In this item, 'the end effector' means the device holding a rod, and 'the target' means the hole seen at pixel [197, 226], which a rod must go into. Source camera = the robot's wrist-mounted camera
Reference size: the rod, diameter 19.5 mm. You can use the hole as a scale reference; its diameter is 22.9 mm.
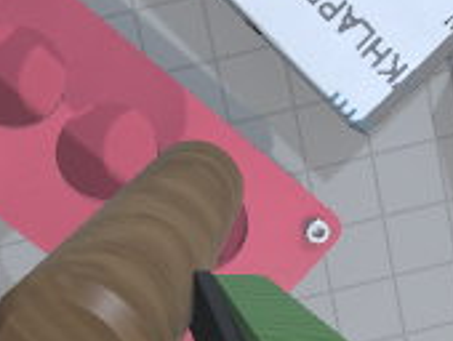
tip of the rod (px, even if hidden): x=196, y=185
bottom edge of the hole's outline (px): x=195, y=274
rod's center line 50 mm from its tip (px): x=138, y=265
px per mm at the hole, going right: 4.5
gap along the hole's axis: 11.9 mm
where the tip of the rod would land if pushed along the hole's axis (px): x=186, y=169
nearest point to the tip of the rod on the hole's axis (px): x=208, y=245
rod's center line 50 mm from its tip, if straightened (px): x=268, y=288
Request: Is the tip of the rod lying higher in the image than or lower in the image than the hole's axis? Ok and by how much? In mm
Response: higher, 13.0 mm
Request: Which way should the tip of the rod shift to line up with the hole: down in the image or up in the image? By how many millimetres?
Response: down, 13.0 mm
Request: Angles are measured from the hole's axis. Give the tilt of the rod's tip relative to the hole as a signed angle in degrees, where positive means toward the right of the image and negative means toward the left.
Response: +21°
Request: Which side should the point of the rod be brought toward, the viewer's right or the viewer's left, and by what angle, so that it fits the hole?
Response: The viewer's left, 21°
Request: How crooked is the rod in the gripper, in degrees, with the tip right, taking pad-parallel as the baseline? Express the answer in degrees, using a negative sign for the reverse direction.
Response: 21
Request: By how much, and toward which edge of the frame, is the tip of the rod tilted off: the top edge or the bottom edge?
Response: 2° toward the bottom edge
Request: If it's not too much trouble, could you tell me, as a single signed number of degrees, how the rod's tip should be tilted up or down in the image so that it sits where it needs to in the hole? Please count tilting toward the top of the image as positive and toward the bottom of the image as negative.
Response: +2°
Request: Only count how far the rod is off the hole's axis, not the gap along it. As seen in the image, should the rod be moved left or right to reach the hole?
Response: Right
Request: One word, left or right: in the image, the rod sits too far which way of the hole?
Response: left
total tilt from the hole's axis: 21°
